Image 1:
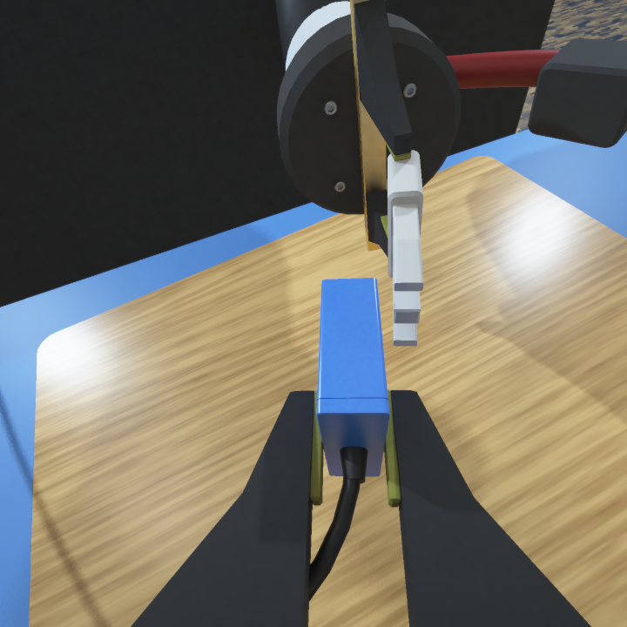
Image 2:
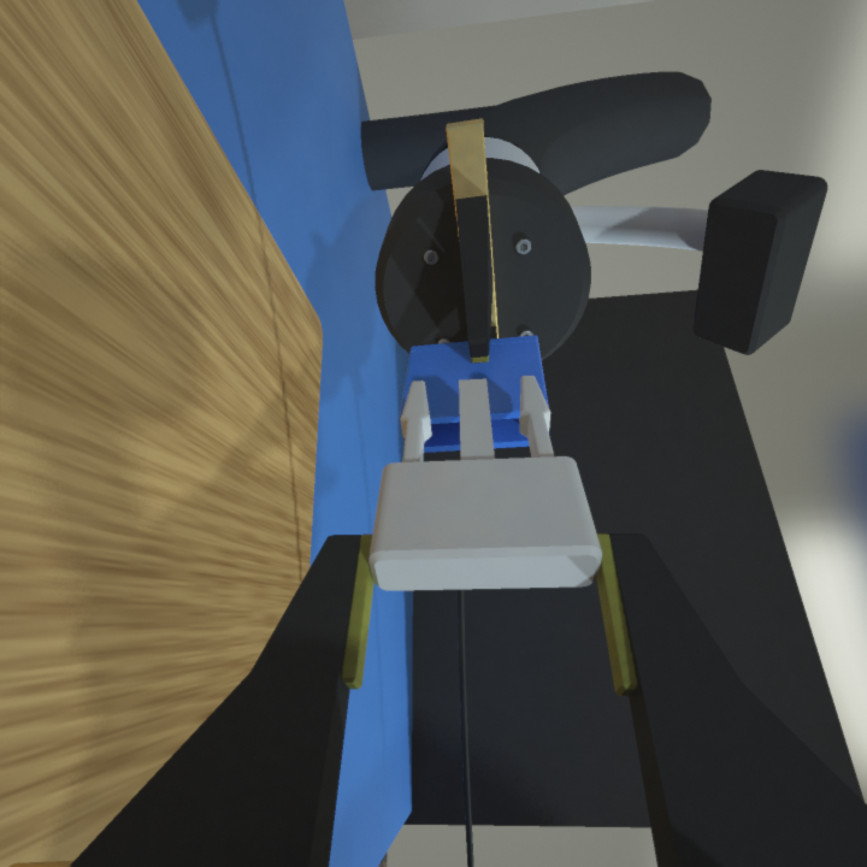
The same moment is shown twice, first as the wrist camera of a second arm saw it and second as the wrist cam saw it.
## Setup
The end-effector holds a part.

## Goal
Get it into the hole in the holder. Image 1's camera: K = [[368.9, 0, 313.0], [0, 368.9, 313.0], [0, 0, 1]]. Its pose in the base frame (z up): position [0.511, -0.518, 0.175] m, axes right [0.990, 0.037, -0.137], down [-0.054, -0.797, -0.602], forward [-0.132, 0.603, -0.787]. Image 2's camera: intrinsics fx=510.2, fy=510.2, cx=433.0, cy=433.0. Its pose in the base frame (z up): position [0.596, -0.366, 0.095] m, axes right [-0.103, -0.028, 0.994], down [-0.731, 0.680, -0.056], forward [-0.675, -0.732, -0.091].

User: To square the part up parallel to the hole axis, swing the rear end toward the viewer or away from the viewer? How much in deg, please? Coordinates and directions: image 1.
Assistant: 2 degrees away
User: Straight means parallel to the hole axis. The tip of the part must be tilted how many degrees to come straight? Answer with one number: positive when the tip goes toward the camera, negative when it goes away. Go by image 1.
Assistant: +2°
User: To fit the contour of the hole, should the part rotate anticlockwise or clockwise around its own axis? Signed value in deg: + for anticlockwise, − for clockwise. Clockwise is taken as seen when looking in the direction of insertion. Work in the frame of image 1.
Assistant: 4
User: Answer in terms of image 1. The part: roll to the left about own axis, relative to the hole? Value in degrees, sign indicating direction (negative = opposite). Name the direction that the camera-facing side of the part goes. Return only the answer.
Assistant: 4
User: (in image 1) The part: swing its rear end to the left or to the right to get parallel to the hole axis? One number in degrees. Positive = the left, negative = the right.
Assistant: 5
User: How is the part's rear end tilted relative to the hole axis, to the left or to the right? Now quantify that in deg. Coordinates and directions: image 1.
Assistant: 5 degrees right
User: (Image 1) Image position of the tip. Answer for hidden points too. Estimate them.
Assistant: (406, 317)
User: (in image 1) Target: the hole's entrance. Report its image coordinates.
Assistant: (350, 326)
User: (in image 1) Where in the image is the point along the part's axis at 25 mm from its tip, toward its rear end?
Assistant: (404, 250)
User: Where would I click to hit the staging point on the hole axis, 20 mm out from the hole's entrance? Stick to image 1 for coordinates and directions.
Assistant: (348, 273)
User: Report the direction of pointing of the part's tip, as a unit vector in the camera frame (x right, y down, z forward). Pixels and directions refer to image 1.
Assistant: [-0.12, 0.80, -0.58]
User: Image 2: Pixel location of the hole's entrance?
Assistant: (474, 432)
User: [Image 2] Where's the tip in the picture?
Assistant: (473, 390)
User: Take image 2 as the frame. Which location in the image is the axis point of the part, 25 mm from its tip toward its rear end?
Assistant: (477, 462)
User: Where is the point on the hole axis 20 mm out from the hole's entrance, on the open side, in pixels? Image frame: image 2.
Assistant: (473, 493)
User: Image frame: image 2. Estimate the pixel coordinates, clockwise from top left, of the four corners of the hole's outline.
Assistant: (408, 425), (539, 416), (539, 439), (414, 447)
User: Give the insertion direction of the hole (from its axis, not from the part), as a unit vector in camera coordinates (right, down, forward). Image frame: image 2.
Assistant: [0.06, -0.68, 0.73]
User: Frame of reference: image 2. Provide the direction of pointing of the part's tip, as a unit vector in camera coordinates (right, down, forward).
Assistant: [0.03, -0.62, 0.79]
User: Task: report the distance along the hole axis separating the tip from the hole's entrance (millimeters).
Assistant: 1.6
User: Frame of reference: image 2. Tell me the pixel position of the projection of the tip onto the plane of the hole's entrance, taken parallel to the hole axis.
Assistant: (473, 386)
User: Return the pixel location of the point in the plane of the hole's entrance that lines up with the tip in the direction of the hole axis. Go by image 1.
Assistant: (407, 322)
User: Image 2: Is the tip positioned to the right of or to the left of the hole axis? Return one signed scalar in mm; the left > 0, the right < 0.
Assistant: 0.4
